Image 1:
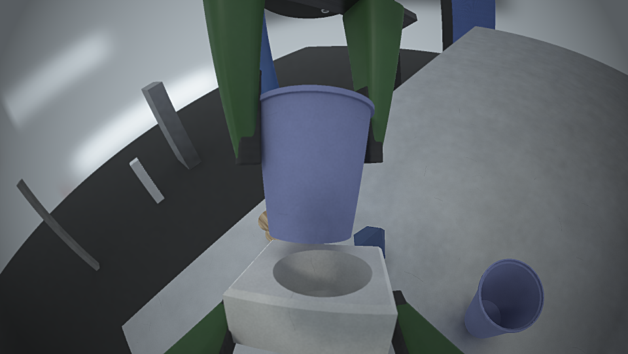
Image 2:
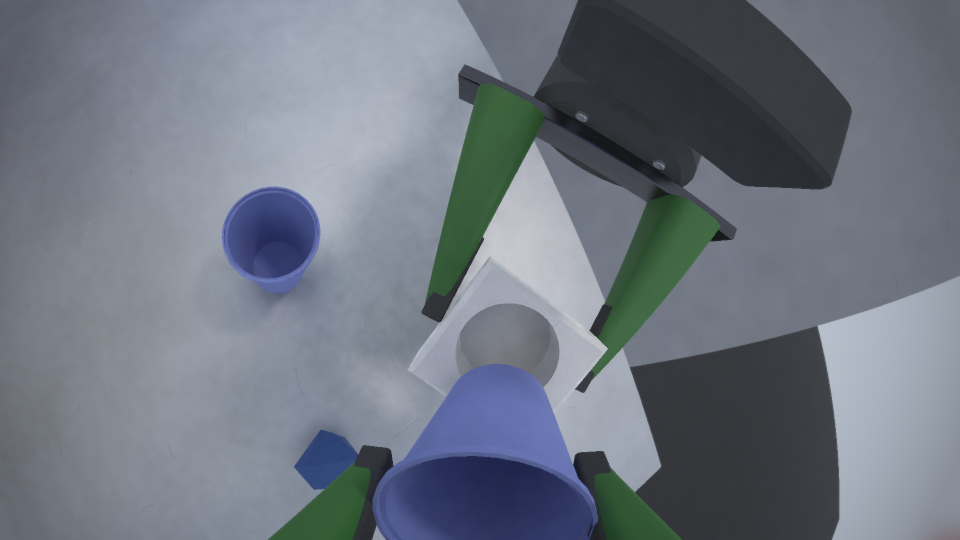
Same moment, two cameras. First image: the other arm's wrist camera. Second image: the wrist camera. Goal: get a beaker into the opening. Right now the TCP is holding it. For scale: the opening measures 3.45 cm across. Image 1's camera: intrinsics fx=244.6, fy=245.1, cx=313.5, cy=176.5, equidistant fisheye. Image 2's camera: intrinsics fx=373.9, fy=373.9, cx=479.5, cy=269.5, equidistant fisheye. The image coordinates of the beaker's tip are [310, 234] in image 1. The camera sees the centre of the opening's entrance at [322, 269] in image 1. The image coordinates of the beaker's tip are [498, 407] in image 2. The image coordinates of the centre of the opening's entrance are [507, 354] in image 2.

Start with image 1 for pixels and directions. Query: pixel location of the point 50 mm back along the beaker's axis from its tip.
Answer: [314, 109]

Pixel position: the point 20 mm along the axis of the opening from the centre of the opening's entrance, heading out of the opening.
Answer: [324, 214]

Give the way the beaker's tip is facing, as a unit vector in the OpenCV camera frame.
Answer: [-0.03, 1.00, -0.04]

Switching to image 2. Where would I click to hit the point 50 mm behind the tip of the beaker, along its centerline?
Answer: [482, 531]

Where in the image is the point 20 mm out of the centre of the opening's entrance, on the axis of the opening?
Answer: [511, 377]

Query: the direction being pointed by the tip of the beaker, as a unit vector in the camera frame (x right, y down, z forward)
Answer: [0.11, -0.22, 0.97]

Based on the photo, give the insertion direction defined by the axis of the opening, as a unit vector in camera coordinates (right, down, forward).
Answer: [0.02, -0.10, 0.99]

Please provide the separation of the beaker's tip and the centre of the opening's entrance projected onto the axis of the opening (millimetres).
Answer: 7.6 mm

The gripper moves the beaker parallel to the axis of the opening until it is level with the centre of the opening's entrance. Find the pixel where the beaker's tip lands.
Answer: [497, 397]

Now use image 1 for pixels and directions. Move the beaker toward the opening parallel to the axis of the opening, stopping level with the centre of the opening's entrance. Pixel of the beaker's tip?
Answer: [310, 251]

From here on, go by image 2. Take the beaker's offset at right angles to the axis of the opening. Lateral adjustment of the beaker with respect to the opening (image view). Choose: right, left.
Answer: Right

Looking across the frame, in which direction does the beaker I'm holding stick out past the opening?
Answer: To the left.

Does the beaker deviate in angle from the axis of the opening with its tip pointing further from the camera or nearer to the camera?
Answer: Nearer

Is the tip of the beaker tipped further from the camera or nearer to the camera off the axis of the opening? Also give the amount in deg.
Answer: Nearer, 6.8 deg

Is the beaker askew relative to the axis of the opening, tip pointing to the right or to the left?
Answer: Right

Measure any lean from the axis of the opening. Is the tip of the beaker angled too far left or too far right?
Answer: Too far right

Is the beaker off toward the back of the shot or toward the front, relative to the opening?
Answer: Toward the back

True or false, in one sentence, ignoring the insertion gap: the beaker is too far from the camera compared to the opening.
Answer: True, it is too far from the camera.

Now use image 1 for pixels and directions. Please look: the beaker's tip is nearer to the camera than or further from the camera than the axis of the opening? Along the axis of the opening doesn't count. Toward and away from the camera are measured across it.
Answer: Further
